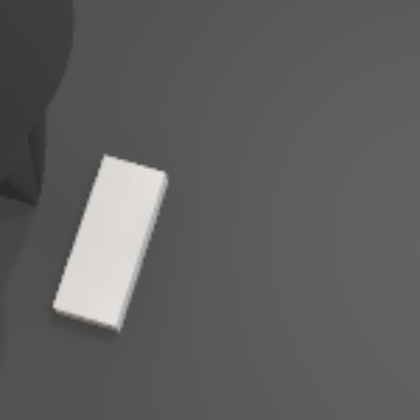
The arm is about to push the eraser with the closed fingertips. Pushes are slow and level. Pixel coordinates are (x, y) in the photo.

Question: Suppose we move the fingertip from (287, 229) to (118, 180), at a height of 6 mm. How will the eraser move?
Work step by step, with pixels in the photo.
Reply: In the photo, it goes mostly left.
The center of mass is at (111, 243).
The push's line passes above the center of mass.
Pushing left, above the center of mass, turns it counterclockwise.
Answer: It slides, and turns counterclockwise by about 30° (seen from above).
